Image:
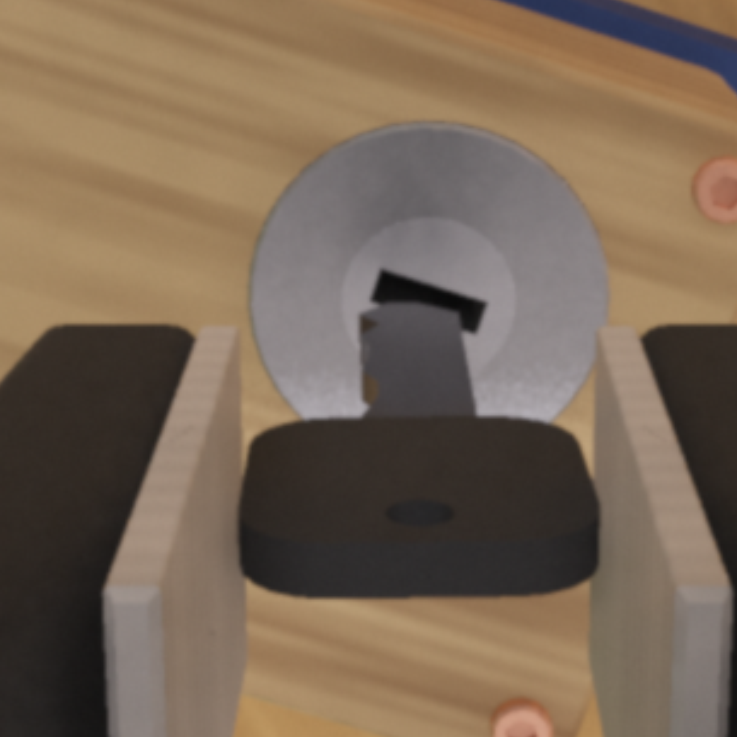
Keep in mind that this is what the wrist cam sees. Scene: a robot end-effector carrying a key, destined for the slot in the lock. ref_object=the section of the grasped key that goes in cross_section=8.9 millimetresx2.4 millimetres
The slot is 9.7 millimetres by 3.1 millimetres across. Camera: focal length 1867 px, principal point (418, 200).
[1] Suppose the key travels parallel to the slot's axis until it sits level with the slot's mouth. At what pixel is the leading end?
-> (402, 293)
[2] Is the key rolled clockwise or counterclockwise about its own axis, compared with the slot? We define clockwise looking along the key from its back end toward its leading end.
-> counterclockwise
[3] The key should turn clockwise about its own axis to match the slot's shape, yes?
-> yes
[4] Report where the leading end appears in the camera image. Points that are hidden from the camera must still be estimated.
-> (402, 317)
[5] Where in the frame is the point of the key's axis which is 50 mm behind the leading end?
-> (422, 567)
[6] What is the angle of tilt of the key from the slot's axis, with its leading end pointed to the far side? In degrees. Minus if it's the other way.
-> 1.3
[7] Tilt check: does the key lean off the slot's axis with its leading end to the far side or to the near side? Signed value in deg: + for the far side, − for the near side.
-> 1.3
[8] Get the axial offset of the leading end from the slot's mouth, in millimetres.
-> 7 mm
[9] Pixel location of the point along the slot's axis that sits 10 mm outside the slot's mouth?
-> (429, 338)
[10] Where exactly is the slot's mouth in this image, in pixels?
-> (428, 301)
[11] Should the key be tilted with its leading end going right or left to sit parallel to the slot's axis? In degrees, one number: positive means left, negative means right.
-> -1.7
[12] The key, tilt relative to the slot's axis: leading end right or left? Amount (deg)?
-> left, 1.7°
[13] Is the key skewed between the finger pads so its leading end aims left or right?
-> left
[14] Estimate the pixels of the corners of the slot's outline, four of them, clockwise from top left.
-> (380, 268), (488, 302), (476, 335), (369, 301)
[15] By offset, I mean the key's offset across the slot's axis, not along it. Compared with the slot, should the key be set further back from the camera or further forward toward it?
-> Further back
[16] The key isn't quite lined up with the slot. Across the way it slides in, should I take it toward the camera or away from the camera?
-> away
